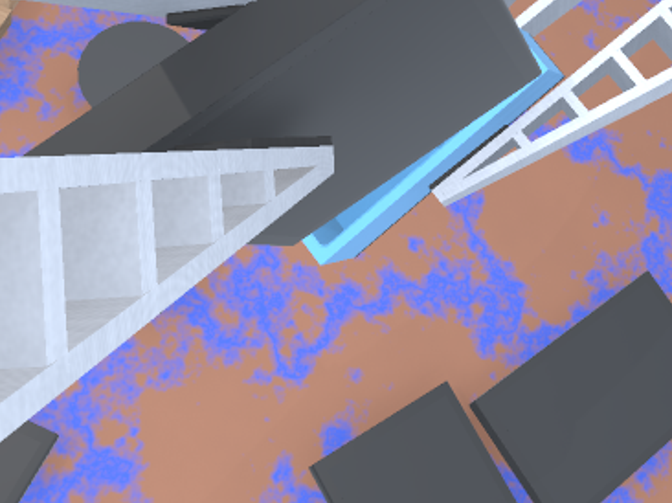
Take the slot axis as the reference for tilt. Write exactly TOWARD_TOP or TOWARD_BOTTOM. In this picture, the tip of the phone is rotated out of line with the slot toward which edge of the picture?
TOWARD_BOTTOM
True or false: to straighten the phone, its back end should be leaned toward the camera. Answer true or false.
false
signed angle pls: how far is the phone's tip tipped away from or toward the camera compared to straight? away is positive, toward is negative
+6°
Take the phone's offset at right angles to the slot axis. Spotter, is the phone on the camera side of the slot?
Yes
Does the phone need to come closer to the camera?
No.
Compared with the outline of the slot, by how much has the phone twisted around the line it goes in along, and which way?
Clockwise, 5°.
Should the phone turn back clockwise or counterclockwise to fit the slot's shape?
counterclockwise
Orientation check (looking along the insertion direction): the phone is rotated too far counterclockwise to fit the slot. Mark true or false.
False
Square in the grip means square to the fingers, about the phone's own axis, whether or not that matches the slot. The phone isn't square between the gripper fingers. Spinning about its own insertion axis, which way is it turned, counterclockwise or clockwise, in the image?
counterclockwise
